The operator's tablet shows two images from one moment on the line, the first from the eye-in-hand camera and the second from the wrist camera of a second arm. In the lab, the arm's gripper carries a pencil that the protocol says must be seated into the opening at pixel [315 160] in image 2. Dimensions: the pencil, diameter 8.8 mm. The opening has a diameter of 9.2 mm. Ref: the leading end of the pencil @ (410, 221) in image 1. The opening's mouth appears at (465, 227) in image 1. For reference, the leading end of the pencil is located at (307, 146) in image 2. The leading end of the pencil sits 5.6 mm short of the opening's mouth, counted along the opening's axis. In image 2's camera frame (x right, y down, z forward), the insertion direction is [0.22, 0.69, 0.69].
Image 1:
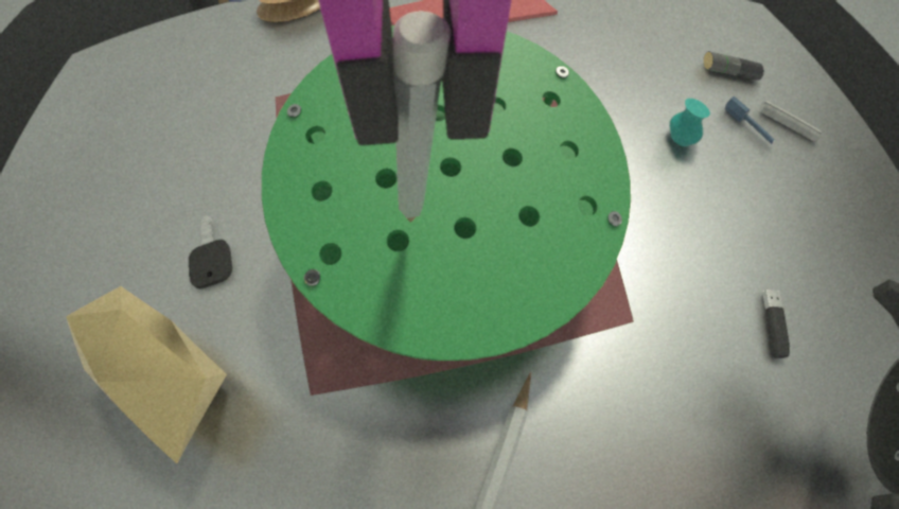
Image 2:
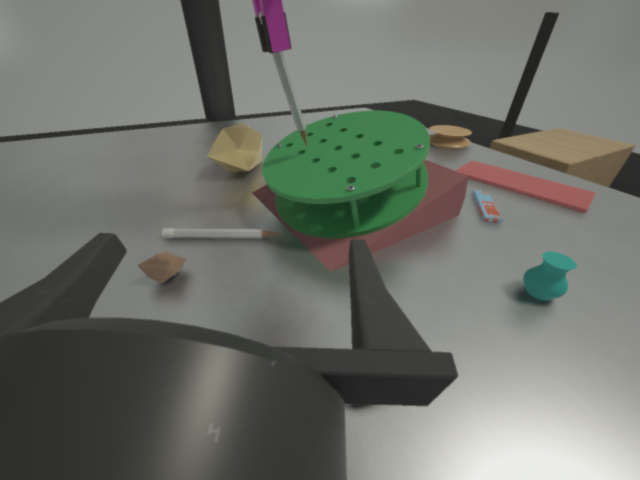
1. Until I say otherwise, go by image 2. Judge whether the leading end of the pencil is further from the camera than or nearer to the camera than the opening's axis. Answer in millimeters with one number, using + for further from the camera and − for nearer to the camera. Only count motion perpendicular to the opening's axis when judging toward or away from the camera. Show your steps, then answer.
Image 2: leading end at (307, 146), opening at (315, 160)
Image 1: leading end at (410, 221), opening at (465, 227)
Let g be the gap along the axis, d the offset away from image 2's camera, and s the offset to the right in image 2
s ≈ -4.6 mm
In image 2 it looks 14.9 mm out along the axis: 0.88 g + 0.47 d = 14.9
In image 1 it looks -20.6 mm across the axis (right is positive): -0.99 d - 0.1 s = -20.6
Solving: g = 5.6 mm, d = 21.3 mm
So: 21.3

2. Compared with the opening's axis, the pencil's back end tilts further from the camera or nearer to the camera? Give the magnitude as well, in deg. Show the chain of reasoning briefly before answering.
If it were straight, the pencil would be seen about 65° from end-on
It's seen about 63° from end-on
Its back end leans 65 - 63 = 2° nearer to the camera, so its leading end points further from the camera
So: Nearer, 2°
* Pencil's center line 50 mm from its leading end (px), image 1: (412, 172)
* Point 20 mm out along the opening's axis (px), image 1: (471, 211)
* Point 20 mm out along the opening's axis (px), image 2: (310, 140)
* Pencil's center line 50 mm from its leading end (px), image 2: (291, 95)
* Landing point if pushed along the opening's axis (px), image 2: (308, 151)
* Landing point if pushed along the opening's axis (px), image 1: (410, 225)
